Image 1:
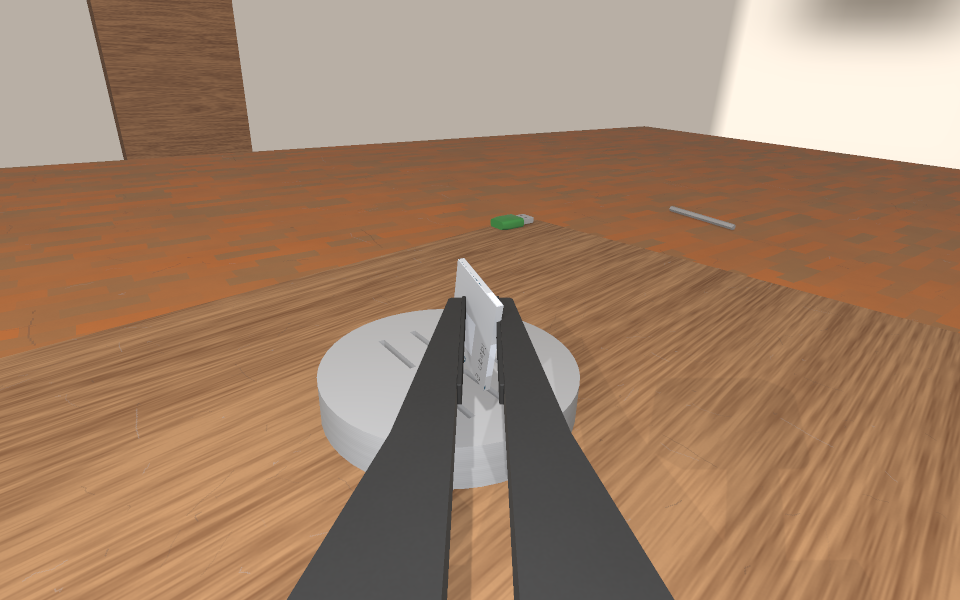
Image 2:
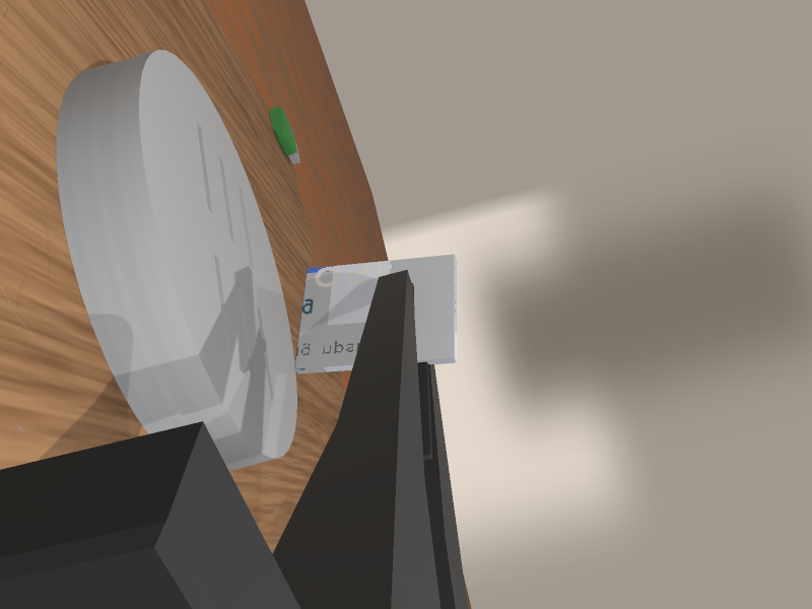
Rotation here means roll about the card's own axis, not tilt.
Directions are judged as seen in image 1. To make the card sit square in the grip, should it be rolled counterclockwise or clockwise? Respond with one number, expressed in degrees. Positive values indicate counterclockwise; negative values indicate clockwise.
-27

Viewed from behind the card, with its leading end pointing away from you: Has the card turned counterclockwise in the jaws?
yes

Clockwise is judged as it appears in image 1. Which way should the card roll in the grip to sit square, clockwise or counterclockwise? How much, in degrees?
27 degrees clockwise
